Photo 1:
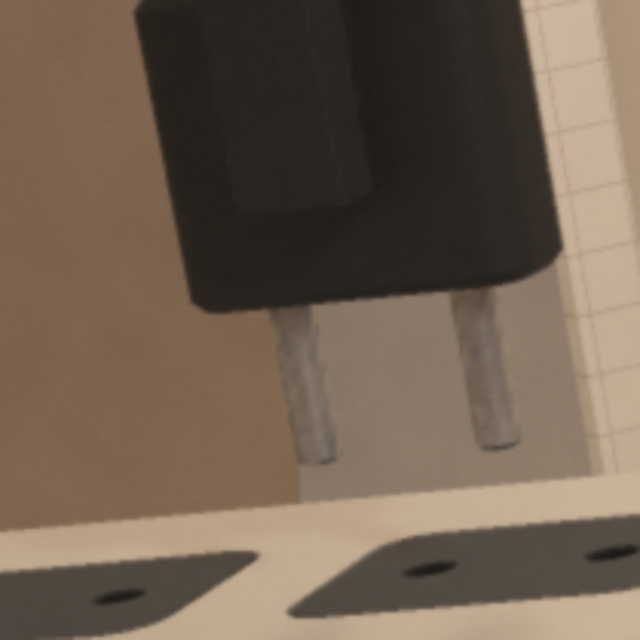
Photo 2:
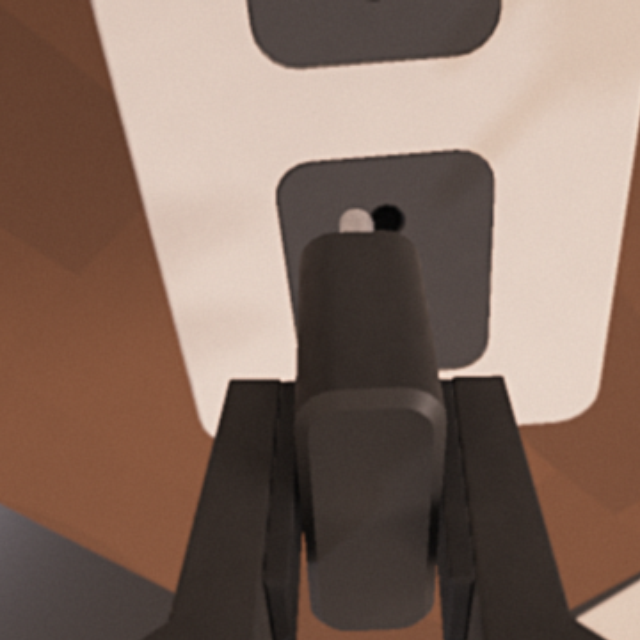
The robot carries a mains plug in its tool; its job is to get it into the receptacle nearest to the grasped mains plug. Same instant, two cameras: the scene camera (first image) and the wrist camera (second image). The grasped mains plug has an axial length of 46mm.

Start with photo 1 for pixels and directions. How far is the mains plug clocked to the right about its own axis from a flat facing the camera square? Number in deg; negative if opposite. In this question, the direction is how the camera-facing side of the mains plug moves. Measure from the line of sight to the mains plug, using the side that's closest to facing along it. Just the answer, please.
-27
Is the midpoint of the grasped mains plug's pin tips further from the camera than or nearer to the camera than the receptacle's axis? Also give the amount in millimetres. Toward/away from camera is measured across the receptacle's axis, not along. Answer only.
Nearer, 1.9 mm
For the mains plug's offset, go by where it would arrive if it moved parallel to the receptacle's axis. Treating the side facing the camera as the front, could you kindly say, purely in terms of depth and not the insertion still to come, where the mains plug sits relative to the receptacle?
In front of it
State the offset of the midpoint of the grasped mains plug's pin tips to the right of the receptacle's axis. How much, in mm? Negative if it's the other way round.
-8.6
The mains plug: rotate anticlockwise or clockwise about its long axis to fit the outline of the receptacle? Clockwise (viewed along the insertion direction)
Anticlockwise
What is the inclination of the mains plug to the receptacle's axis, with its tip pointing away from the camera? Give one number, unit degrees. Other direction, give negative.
0
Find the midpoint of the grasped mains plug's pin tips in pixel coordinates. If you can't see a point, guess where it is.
[409, 454]
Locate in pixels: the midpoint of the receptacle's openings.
[520, 561]
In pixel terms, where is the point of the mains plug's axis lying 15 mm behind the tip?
[380, 299]
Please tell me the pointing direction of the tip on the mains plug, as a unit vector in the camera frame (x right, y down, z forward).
[0.15, 0.95, 0.26]
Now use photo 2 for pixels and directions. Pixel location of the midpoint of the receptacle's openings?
[389, 275]
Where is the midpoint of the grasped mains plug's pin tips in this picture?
[356, 283]
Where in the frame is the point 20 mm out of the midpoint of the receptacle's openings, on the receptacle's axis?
[398, 353]
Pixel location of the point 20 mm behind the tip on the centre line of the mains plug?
[362, 372]
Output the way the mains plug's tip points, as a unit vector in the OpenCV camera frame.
[-0.04, -0.67, 0.74]
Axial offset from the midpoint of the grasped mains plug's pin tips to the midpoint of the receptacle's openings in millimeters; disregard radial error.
12.5 mm
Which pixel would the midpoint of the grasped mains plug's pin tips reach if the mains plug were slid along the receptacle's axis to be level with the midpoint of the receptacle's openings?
[353, 238]
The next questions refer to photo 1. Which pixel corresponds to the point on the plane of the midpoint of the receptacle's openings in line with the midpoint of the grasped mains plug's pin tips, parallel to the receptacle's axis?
[433, 581]
